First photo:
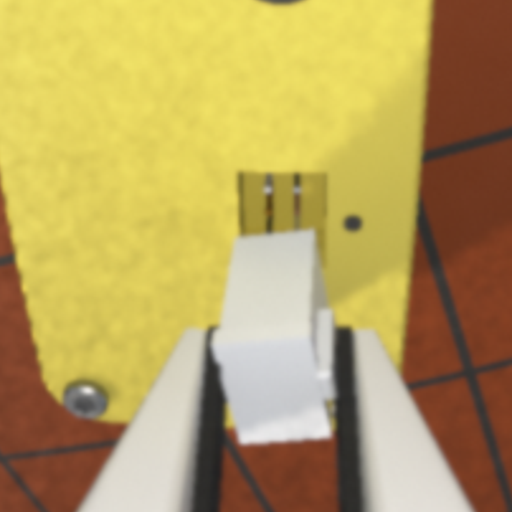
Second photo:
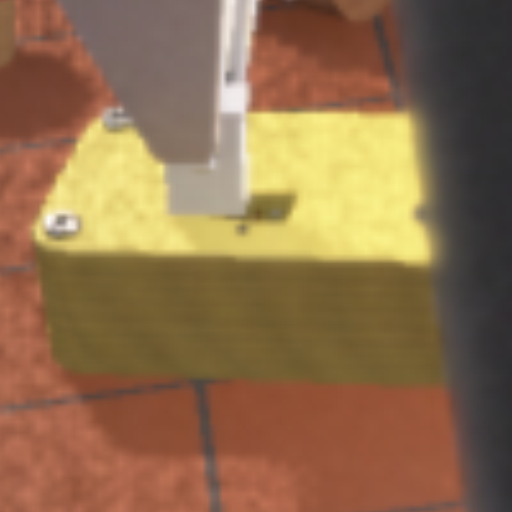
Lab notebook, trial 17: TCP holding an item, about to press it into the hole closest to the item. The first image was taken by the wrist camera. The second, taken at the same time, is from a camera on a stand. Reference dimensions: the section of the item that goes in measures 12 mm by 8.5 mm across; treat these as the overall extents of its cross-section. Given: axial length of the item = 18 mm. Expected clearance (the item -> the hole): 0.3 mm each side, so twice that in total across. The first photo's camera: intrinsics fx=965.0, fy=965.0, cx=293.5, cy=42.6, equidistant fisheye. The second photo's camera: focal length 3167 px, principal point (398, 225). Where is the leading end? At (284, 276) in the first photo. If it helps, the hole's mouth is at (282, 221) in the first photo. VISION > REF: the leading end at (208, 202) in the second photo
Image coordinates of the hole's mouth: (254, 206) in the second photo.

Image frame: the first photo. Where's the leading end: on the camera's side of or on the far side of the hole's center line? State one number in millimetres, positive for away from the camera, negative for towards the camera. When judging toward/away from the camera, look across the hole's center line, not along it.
7
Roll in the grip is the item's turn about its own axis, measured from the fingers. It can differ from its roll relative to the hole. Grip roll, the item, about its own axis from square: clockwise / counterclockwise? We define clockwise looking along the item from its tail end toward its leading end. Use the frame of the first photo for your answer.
Counterclockwise
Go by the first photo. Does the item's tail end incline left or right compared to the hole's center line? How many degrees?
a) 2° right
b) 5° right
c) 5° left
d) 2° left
d
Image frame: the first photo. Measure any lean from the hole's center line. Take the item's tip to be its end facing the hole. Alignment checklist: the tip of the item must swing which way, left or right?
left
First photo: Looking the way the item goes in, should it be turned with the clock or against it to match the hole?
With it
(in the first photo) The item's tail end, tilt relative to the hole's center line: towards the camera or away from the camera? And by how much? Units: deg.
3° towards
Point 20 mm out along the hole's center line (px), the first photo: (275, 356)
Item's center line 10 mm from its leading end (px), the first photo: (278, 336)
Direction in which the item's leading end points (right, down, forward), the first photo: [0.05, -0.41, 0.91]
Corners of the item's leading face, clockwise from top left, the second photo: (172, 189), (249, 188), (245, 215), (167, 216)
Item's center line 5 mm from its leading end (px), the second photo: (206, 174)
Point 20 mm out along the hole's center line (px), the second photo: (239, 92)
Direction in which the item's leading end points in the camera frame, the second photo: [0.03, 0.87, 0.50]
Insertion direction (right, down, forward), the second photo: [0.08, 0.85, 0.51]
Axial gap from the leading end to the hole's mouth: 1 mm
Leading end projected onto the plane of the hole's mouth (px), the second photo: (209, 205)
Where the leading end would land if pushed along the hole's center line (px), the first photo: (284, 273)
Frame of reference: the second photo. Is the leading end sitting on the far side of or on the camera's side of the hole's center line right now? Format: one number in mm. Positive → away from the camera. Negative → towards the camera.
2
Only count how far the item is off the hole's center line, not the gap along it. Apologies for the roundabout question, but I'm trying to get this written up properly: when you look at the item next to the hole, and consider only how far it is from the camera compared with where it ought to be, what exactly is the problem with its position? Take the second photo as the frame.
It's too far from the camera
